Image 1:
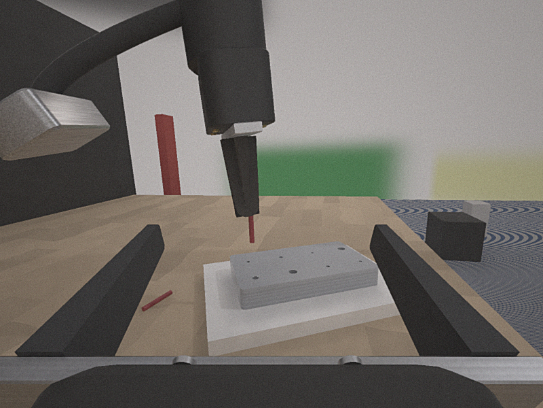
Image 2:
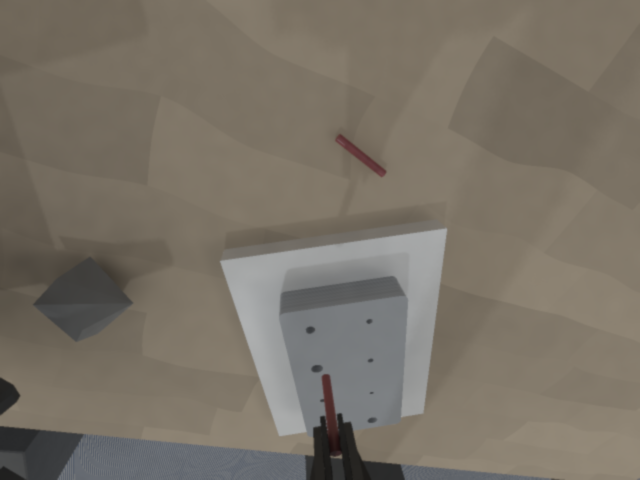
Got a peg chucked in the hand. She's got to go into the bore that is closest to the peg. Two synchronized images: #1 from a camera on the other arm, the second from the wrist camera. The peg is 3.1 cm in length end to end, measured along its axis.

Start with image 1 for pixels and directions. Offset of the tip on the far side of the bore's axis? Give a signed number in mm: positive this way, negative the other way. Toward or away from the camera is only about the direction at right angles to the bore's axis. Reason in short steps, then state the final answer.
Image 1: tip at (252, 242), bore at (255, 277)
Image 2: tip at (325, 376), bore at (310, 330)
Let g be the gap along the axis, d the offset away from image 1's camera, and s the offset to the right in image 1
s ≈ -1.4 mm
In image 1 it looks 28.3 mm out along the axis: 0.89 g + 0.46 d = 28.3
In image 2 it looks 5.2 mm across the axis (right is positive): 0.99 d - 0.13 s = 5.2
Solving: g = 29.2 mm, d = 5.1 mm
So: 5.1
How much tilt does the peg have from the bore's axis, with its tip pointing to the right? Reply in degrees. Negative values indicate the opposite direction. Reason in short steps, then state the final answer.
Tip at (252, 242)
20 mm back along its center line: (250, 218)
If it were straight, that would be at (251, 218)
The difference has a component of 0.0 px to the left
At about 1.24 px/mm, that's 0.0 / 1.24 = 0.0 mm
Its tail end leans asin(0.0 / 20) = 0° that way
So: 0
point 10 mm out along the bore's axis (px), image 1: (254, 266)
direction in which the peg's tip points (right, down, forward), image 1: [0.03, 0.98, 0.21]
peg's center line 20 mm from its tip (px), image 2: (331, 422)
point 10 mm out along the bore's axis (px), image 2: (311, 345)
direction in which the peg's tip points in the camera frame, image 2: [-0.09, -0.47, 0.88]
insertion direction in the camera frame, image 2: [-0.09, -0.47, 0.88]
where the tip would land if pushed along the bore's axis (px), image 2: (319, 328)
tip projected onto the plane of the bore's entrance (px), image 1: (253, 274)
